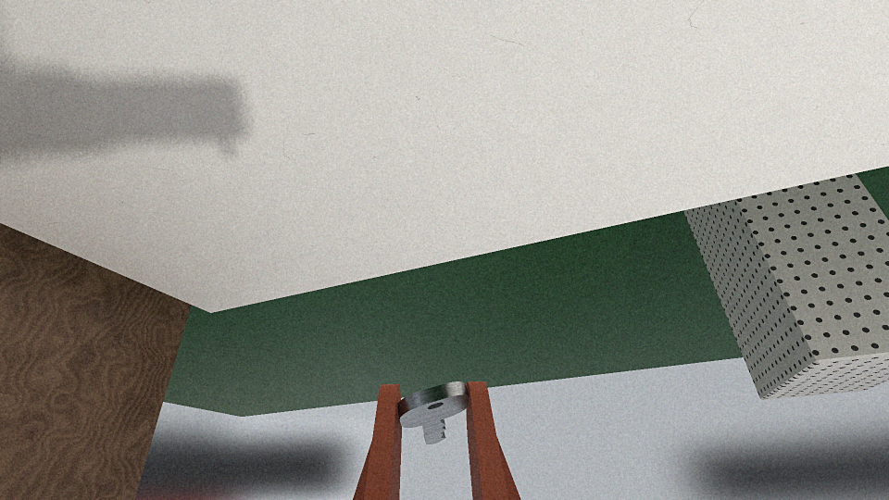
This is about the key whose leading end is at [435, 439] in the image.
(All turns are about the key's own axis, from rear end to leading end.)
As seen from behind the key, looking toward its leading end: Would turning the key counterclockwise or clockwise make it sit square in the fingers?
Clockwise
